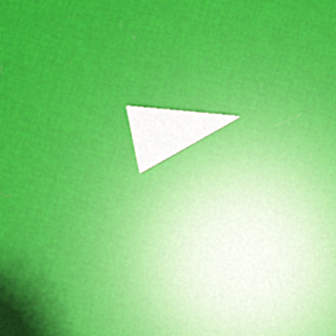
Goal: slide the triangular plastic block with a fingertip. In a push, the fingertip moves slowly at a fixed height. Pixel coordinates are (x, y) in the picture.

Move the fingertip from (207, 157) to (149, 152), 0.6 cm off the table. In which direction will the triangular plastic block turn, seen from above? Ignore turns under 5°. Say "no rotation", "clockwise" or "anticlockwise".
clockwise
